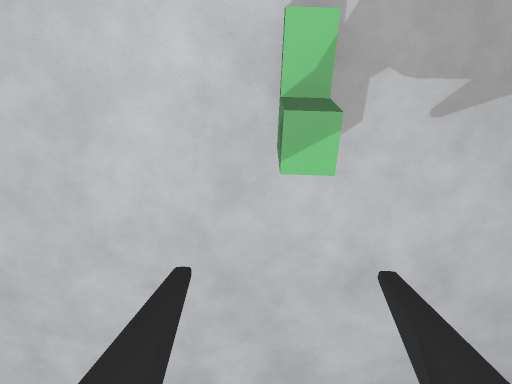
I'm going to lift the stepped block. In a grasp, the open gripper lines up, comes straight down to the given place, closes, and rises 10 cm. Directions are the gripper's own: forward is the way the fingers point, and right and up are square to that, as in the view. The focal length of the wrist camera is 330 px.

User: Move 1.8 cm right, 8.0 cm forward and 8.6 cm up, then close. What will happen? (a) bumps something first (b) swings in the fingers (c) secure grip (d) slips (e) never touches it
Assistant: e
